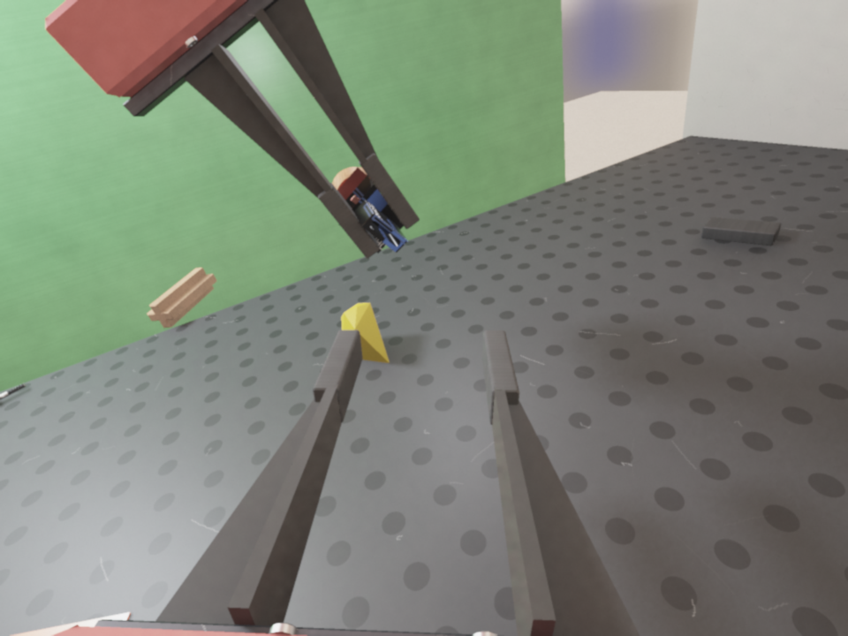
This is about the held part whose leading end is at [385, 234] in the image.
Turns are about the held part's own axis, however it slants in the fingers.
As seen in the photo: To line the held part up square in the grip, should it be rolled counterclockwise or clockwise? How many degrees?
12 degrees clockwise
